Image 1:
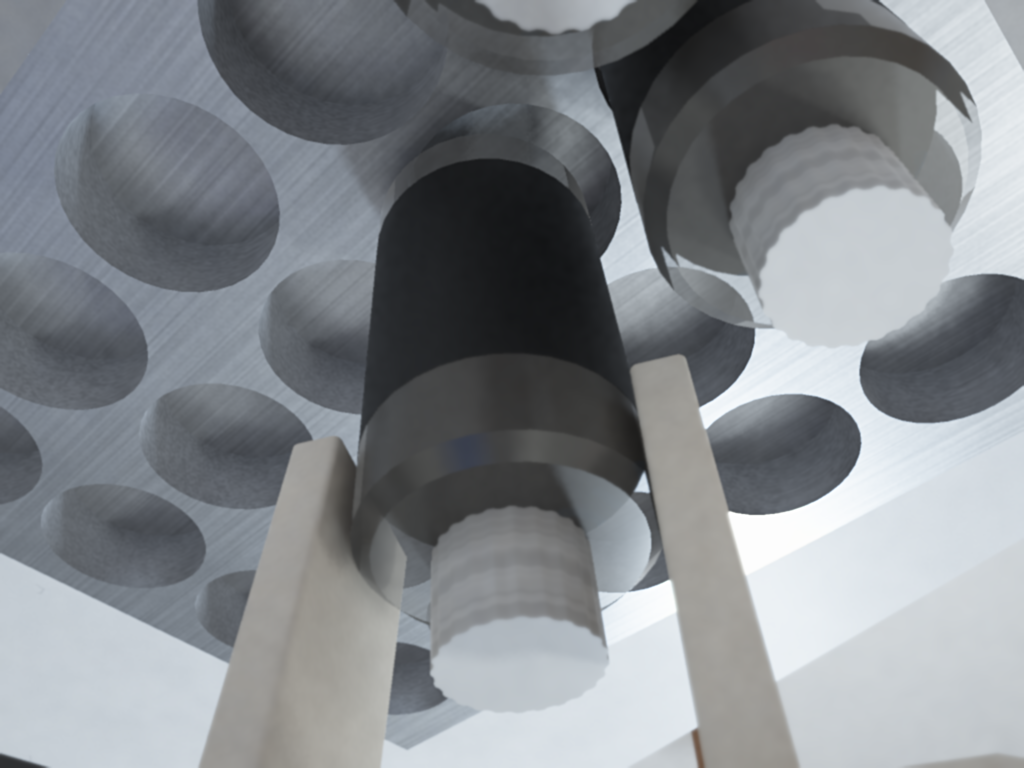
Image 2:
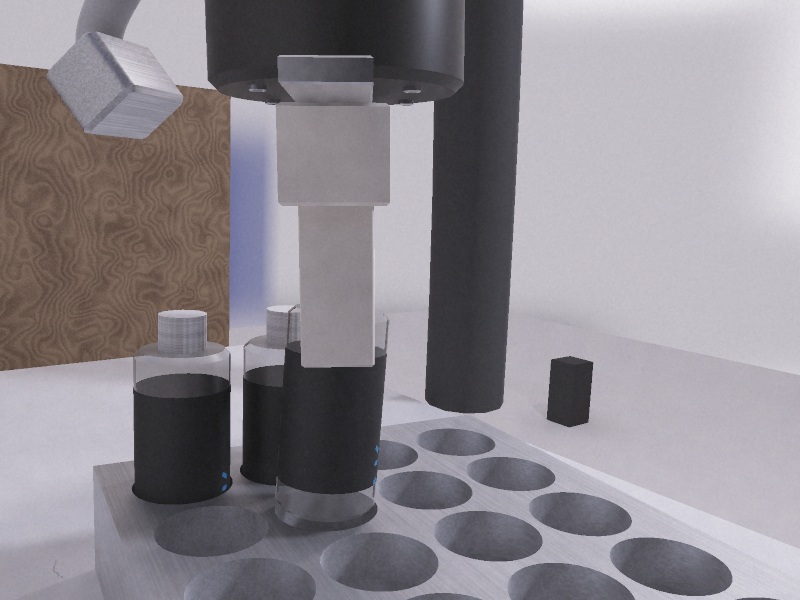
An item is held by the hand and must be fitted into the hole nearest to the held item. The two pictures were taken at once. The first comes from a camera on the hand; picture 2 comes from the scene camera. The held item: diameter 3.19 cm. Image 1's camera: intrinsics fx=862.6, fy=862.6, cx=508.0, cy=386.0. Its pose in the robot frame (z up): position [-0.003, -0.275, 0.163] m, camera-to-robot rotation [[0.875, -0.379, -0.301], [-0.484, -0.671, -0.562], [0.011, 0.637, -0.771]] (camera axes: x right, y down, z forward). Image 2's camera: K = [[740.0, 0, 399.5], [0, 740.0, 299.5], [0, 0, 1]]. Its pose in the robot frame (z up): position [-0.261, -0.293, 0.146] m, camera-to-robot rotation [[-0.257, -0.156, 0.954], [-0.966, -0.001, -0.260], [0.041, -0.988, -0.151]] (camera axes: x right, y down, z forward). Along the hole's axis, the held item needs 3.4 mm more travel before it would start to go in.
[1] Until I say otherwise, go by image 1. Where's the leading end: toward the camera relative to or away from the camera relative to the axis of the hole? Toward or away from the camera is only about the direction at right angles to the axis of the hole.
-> away

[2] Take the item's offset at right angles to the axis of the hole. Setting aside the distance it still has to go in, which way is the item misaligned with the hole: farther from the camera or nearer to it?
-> Farther

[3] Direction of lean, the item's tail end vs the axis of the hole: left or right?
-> right

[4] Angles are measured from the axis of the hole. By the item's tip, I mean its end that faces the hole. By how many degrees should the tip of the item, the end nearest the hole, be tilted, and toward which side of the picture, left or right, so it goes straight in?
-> 3° to the right

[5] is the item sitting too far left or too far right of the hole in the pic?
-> too far left

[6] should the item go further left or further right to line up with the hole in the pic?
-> further right

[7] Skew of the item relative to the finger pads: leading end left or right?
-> left

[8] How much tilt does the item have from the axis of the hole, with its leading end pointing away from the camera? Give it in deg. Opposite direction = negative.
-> -2

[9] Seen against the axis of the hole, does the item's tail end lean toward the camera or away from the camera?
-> away
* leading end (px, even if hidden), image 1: (484, 225)
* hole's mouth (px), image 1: (513, 208)
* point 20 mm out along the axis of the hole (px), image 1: (516, 277)
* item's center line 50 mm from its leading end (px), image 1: (503, 458)
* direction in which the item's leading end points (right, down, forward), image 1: [-0.06, -0.66, 0.75]
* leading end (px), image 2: (324, 504)
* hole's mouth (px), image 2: (326, 507)
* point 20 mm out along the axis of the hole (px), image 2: (328, 449)
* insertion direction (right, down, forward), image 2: [-0.04, 0.99, 0.15]
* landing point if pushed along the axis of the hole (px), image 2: (324, 514)
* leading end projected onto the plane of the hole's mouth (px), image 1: (484, 214)

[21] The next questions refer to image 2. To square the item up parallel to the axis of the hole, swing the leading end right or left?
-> right
